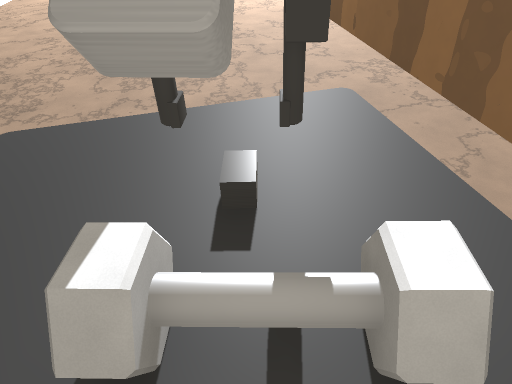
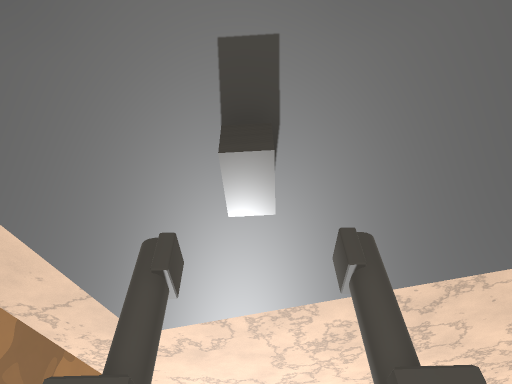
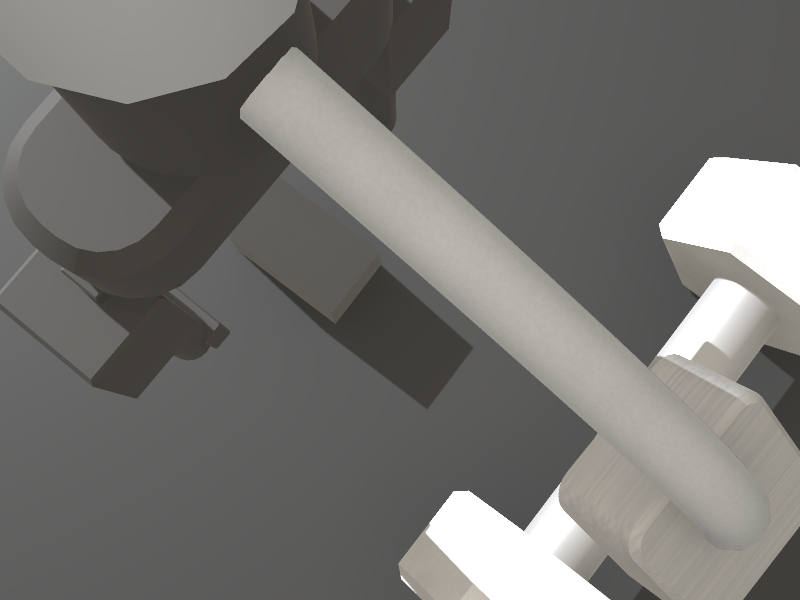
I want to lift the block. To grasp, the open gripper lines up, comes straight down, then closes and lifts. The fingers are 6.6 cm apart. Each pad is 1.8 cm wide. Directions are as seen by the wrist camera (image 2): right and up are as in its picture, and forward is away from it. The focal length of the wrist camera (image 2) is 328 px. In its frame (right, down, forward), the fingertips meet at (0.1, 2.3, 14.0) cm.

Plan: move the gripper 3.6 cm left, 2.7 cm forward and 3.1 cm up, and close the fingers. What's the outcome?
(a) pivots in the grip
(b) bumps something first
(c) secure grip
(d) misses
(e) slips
b
